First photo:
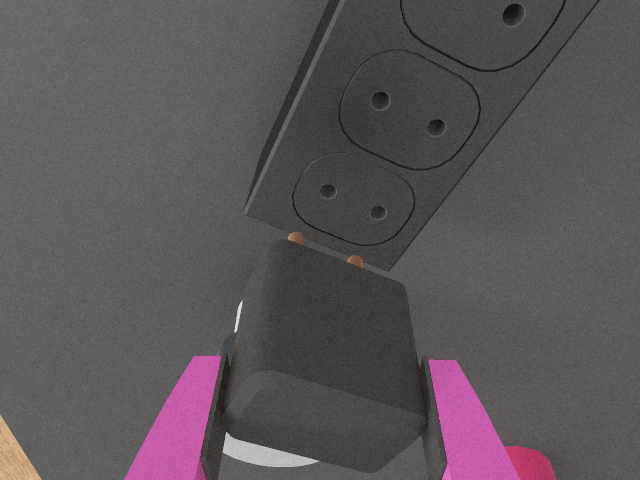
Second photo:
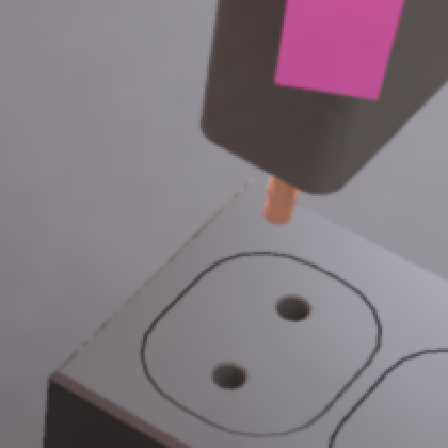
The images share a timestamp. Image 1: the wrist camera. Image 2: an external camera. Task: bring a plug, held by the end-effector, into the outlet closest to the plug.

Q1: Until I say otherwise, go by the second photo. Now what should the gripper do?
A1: Swing the plug's back end 2 degrees to the far side, pivoting on its tip. Move the plug 2.8 mm left and 7.9 mm to the near side. Then slide it straight in.
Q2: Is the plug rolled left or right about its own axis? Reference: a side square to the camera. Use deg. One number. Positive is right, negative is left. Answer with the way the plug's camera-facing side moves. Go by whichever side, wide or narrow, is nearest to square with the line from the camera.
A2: -25
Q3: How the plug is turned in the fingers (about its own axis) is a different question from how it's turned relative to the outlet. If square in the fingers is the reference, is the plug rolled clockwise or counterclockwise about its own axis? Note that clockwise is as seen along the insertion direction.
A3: clockwise
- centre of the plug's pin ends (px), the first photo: (326, 248)
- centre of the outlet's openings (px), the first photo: (353, 202)
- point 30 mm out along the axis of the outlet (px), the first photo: (353, 261)
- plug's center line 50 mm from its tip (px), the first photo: (324, 402)
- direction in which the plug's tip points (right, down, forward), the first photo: [0.02, -0.63, 0.78]
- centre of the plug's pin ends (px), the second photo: (312, 181)
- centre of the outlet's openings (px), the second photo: (261, 341)
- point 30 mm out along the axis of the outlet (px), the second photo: (288, 203)
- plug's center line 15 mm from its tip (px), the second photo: (327, 108)
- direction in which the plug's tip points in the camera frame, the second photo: [-0.01, 0.57, 0.82]
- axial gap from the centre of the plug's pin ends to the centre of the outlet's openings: 27.9 mm
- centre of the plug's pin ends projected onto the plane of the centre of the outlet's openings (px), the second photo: (286, 309)
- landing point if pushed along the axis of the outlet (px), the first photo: (329, 194)
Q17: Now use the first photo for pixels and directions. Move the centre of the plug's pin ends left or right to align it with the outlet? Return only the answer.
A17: right
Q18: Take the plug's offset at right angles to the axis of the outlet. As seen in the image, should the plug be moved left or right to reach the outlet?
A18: Right
